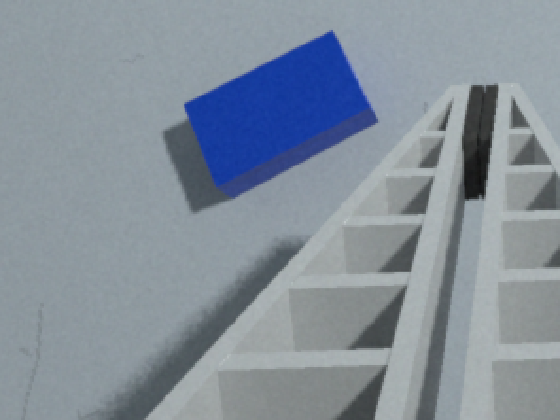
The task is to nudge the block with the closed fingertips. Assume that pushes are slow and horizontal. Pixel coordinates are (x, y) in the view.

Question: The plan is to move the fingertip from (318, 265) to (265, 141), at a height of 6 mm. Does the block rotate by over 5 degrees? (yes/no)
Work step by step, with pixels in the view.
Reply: In the view, it goes mostly up.
The center of mass is at (283, 113).
The push's line passes left of the center of mass.
Pushing up, left of the center of mass, turns it clockwise.
Answer: yes
